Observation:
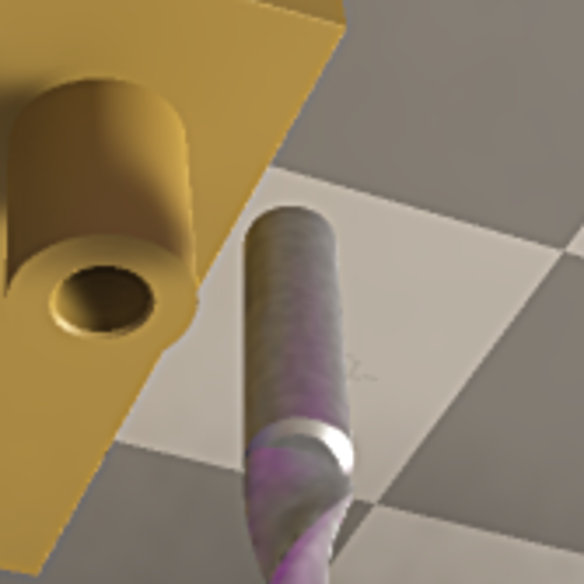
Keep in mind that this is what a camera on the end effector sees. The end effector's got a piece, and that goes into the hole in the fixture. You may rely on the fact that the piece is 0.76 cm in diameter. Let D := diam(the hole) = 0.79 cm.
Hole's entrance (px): (102, 303)
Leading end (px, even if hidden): (290, 241)
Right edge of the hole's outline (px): (149, 298)
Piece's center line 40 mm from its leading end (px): (302, 575)
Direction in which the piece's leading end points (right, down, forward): [0.00, -0.37, 0.93]
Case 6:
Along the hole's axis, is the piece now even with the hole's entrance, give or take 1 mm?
Yes
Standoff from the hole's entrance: 0.9 mm
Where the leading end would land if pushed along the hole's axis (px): (289, 233)
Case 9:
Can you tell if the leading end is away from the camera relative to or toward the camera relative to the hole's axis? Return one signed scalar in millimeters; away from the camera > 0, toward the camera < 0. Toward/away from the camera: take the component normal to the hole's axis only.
-6.2
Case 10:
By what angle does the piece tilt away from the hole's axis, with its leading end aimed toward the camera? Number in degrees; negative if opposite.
-14
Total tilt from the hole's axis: 14 degrees
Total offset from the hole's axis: 16.9 mm
